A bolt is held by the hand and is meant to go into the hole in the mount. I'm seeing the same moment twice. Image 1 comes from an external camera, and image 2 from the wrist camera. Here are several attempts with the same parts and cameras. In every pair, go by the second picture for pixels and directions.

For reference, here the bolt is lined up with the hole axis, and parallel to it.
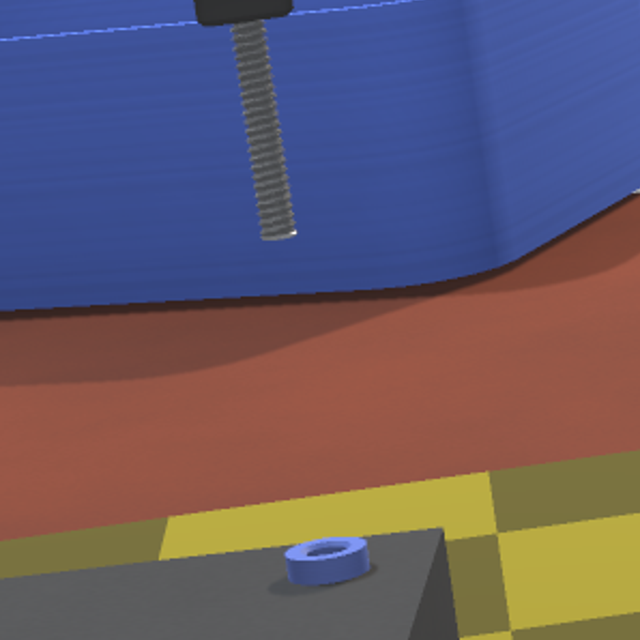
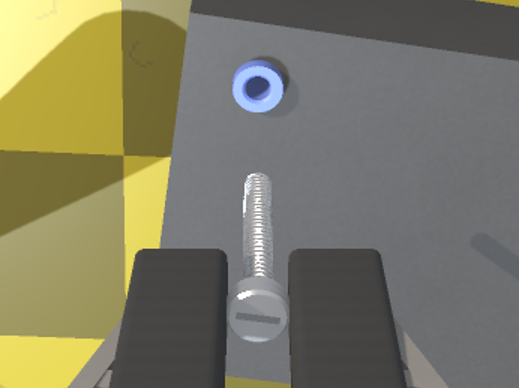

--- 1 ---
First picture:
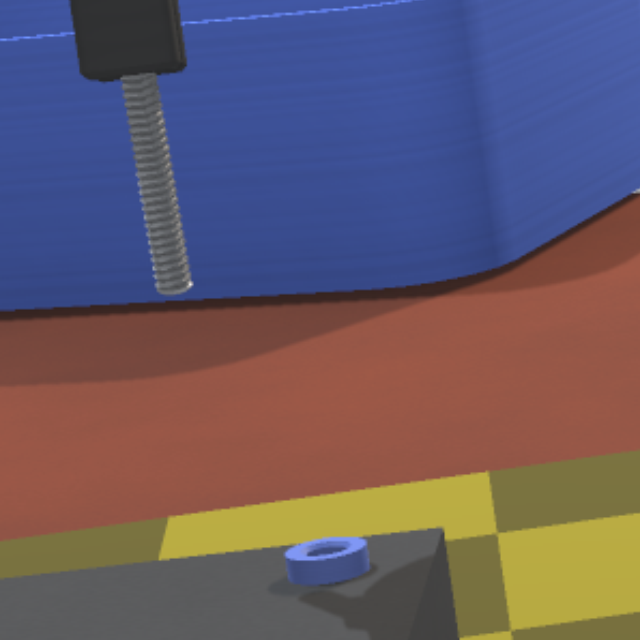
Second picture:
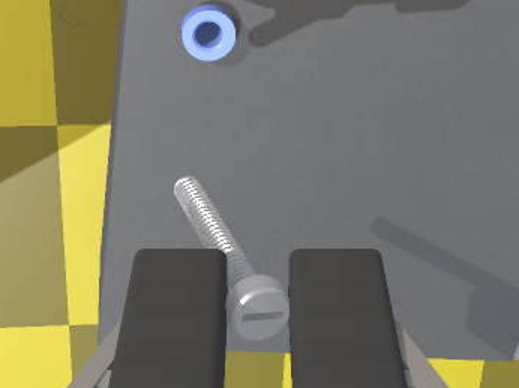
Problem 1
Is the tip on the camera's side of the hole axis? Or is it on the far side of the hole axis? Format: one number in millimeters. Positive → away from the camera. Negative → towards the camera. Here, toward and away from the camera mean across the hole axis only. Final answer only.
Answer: 8.3
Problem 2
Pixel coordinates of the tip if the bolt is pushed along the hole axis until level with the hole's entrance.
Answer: (175, 103)
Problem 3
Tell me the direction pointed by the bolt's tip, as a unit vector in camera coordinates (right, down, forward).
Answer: [-0.33, -0.45, 0.83]
